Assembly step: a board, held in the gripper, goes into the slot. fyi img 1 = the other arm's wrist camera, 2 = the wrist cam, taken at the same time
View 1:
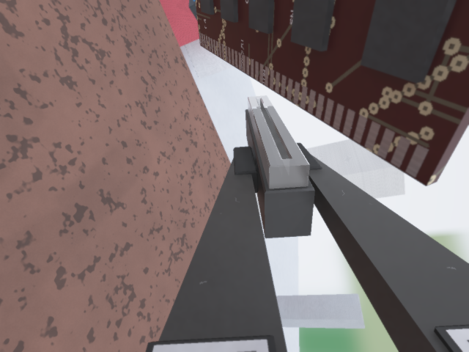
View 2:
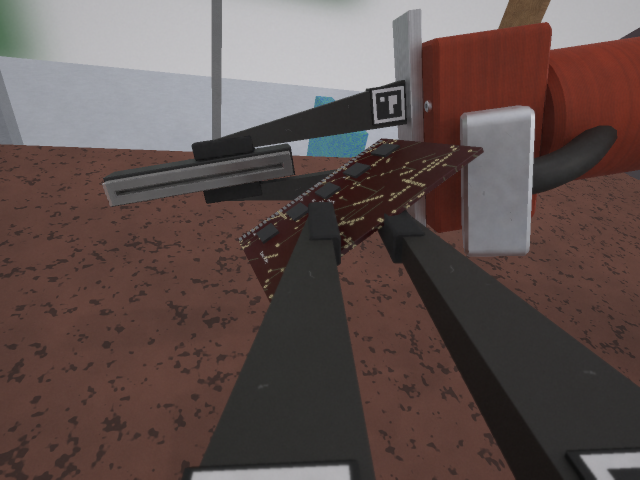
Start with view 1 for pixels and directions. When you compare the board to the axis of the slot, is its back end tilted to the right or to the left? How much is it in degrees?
2° right
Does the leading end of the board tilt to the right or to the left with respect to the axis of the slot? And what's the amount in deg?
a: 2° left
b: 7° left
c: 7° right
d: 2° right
a
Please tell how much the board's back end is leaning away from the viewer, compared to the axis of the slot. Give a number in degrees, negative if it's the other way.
-10
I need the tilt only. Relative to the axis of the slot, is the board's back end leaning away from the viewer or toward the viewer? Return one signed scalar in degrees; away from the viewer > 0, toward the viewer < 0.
-10
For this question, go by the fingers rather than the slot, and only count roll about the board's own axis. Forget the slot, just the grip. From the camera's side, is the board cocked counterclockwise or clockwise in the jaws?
counterclockwise
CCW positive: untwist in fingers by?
-29°
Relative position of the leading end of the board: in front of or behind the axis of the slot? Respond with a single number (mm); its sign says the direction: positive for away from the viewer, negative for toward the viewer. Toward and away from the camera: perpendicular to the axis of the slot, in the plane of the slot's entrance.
-47.5
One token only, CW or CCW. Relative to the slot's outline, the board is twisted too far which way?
CCW
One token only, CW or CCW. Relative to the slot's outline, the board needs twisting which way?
CW
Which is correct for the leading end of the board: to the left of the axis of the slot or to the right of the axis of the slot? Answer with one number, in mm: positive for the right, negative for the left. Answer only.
-1.8
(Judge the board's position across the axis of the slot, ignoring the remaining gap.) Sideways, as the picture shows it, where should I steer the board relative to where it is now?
Further right
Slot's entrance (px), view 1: [267, 118]
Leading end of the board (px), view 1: [261, 81]
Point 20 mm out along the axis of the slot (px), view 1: [267, 65]
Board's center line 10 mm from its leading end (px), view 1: [262, 28]
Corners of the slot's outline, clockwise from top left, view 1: [256, 98], [260, 98], [288, 155], [281, 156]
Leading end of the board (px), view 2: [312, 188]
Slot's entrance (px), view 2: [201, 179]
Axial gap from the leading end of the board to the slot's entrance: 22.5 mm
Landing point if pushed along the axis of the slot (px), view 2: [304, 178]
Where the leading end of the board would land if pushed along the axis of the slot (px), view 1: [262, 175]
